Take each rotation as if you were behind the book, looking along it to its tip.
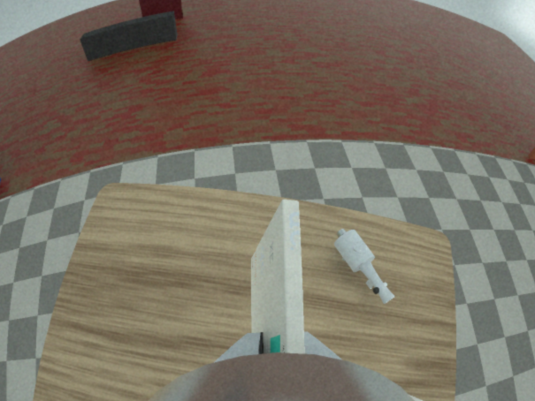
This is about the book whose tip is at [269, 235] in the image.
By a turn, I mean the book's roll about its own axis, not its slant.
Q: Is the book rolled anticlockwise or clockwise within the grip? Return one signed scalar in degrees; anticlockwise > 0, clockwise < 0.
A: -14
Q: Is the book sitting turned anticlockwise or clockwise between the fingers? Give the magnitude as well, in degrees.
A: Clockwise, 14°
